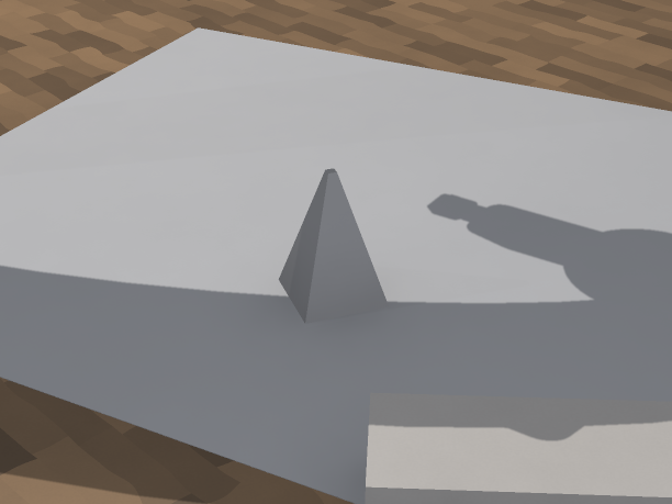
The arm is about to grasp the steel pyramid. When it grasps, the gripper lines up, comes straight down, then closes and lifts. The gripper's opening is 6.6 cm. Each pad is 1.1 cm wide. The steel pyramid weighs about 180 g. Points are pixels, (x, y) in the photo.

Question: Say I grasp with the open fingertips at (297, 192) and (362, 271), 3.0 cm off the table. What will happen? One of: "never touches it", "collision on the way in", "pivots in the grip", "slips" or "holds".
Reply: holds
